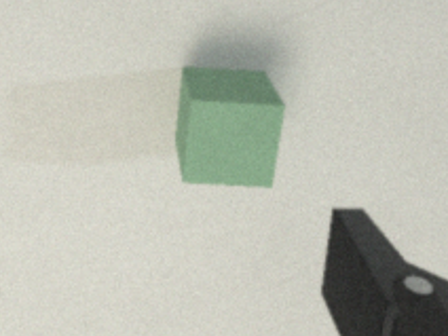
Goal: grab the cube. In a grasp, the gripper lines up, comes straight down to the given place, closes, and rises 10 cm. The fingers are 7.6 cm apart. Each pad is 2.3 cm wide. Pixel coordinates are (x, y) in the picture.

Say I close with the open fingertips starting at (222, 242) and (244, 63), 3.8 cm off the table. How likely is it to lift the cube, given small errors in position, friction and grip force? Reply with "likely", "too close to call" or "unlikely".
unlikely
